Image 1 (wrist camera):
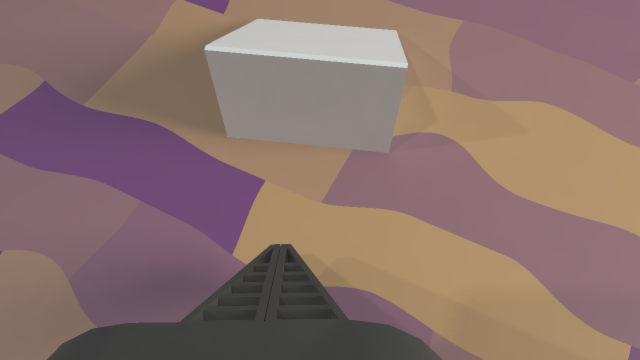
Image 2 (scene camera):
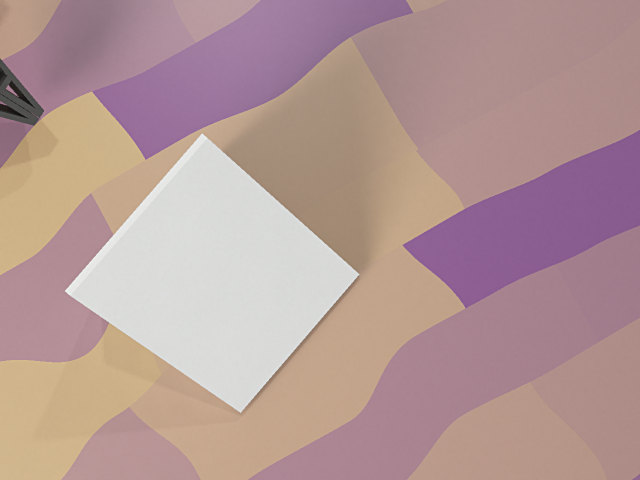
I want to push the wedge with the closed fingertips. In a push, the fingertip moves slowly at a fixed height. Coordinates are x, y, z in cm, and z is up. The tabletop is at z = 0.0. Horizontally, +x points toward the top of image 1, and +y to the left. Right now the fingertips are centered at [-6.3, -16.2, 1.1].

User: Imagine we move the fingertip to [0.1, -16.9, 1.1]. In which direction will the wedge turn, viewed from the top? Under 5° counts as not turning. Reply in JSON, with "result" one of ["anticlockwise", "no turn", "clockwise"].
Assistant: {"result": "no turn"}

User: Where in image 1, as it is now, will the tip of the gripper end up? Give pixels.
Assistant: [310, 99]
